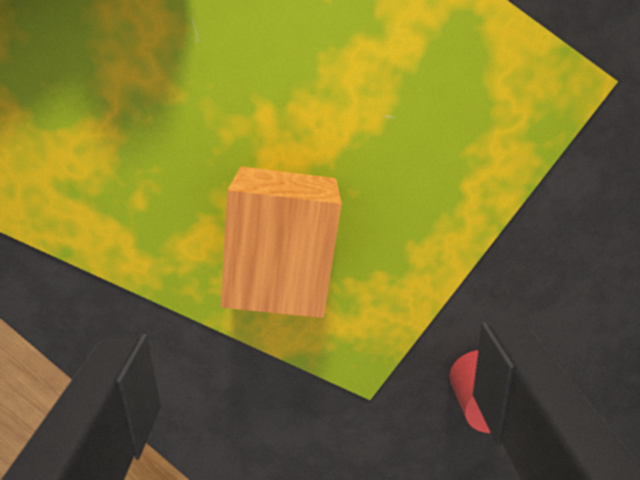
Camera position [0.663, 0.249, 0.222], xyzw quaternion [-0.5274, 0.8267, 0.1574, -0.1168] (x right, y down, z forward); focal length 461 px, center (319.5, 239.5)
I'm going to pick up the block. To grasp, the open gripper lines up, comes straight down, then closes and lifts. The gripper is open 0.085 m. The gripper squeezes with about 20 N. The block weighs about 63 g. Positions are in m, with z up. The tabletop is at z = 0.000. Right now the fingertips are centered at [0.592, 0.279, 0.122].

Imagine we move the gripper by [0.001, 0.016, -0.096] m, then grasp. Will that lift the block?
Yes

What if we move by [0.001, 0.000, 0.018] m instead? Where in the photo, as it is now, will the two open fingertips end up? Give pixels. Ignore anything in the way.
[128, 422] and [503, 408]
